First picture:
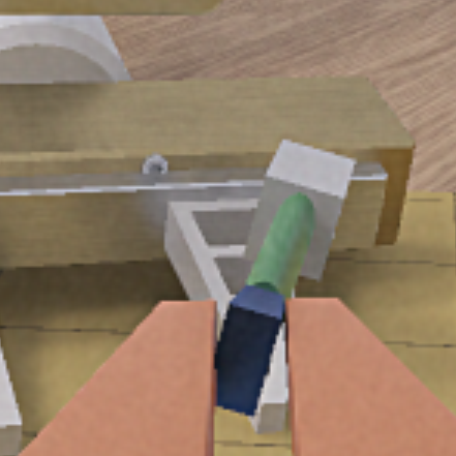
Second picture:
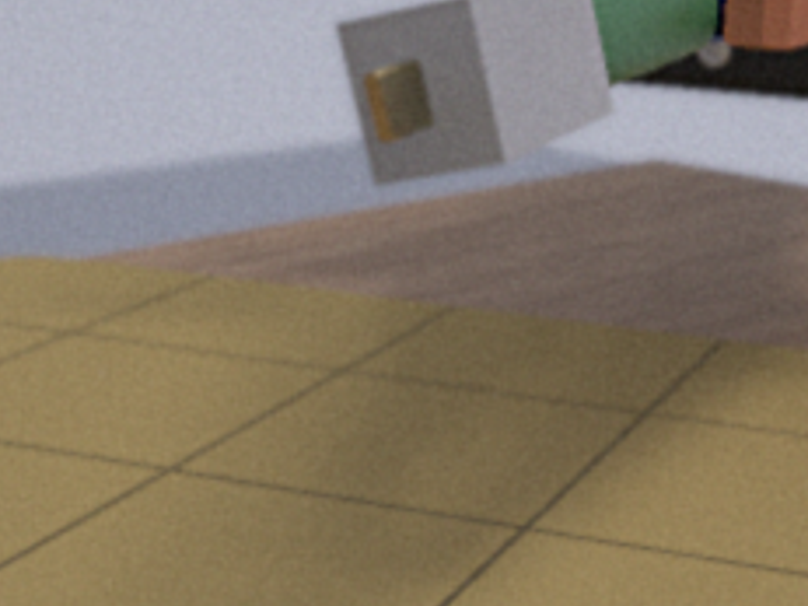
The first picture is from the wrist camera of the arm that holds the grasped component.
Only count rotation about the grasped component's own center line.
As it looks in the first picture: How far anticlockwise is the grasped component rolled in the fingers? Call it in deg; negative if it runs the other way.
-15.9
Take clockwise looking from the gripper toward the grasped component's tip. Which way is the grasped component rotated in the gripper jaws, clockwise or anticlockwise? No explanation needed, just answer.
Clockwise
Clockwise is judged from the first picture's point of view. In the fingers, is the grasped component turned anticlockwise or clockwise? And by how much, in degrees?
Clockwise, 15.9°
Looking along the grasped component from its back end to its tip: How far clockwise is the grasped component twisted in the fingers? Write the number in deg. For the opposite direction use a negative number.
15.9
